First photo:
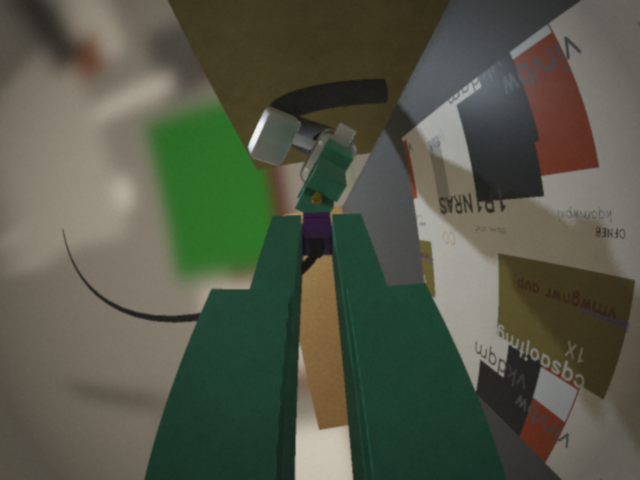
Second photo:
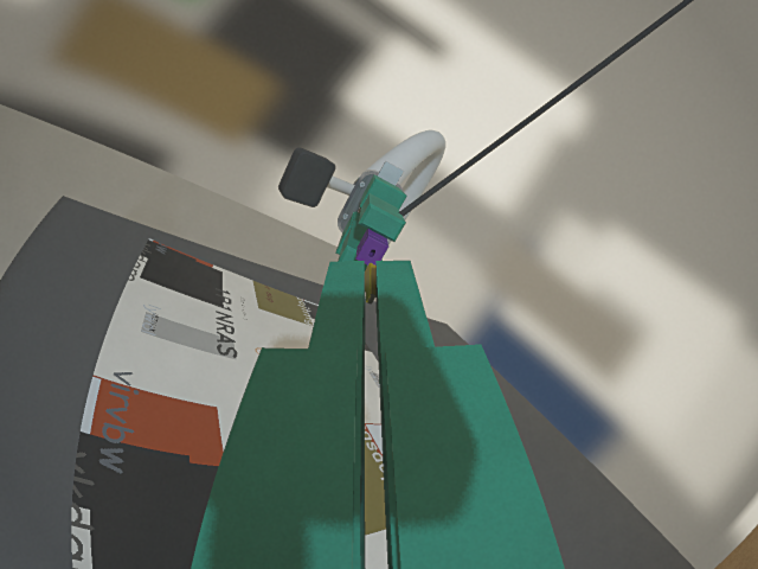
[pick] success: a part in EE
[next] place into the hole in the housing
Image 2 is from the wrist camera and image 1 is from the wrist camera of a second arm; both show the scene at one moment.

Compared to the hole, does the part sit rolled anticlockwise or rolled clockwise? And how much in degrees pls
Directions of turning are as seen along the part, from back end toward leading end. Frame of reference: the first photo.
Unclear from this view: somewhere between 29 degrees clockwise and 7 degrees anticlockwise. I'd look again from closer, or from another side.
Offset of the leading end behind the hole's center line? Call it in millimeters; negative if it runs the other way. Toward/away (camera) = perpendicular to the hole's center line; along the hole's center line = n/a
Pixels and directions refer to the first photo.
-1.8
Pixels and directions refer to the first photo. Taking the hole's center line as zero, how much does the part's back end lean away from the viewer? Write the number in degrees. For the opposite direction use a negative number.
+5
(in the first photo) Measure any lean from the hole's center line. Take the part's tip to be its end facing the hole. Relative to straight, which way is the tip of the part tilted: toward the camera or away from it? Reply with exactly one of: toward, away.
toward
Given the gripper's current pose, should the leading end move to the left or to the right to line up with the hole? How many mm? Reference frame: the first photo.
0.7 mm right
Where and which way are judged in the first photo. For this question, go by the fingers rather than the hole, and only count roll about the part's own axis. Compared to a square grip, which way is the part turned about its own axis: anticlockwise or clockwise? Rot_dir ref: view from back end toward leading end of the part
Clockwise
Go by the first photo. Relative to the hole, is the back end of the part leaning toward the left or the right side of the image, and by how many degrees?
Toward the right side, 7 degrees
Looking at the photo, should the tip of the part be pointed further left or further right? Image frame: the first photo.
It should be pointed further right.
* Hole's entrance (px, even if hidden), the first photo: (316, 222)
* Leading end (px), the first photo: (315, 203)
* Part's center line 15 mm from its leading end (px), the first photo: (318, 196)
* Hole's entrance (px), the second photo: (372, 253)
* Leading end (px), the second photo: (369, 265)
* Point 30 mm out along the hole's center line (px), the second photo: (372, 275)
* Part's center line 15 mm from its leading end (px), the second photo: (370, 283)
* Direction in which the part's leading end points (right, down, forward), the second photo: [-0.04, -0.53, 0.85]
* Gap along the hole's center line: 22.4 mm
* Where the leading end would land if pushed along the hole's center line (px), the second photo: (369, 250)
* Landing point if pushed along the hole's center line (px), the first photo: (315, 219)
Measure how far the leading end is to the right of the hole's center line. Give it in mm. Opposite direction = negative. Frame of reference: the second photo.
-1.2
